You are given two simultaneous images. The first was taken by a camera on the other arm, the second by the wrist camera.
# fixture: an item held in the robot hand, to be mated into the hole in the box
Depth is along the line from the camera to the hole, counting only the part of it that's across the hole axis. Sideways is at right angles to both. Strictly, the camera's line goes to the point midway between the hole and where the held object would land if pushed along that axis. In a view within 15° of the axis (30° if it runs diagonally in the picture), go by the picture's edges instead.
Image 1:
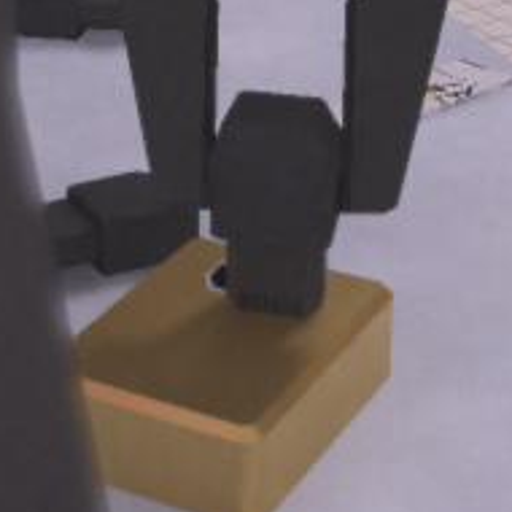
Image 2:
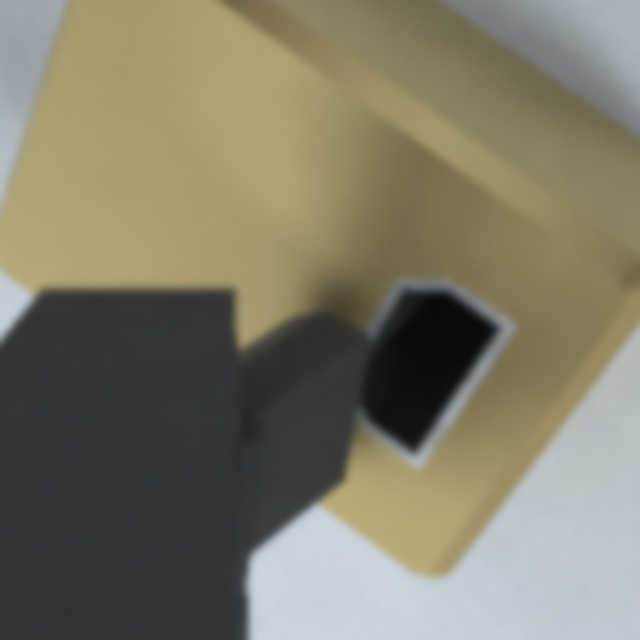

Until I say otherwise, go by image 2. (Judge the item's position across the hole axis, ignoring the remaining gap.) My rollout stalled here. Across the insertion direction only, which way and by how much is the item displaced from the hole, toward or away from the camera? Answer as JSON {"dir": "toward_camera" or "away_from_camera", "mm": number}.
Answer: {"dir": "away_from_camera", "mm": 7}
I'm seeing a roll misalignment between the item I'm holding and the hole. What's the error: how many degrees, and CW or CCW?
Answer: 17° CCW
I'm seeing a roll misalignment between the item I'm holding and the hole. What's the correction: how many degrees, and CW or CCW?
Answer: 17° CW
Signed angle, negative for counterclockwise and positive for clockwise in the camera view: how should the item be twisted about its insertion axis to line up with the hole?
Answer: 17°
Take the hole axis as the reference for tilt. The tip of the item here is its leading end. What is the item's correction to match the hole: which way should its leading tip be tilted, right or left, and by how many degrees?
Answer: Left, 8 degrees
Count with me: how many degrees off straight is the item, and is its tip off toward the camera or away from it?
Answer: 6 degrees, toward the camera.
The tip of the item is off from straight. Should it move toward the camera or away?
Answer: away
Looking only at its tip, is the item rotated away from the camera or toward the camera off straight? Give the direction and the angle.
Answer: Toward the camera, 6°
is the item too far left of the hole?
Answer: yes
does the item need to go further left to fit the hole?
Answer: no
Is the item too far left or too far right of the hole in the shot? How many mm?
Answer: Left, 4 mm
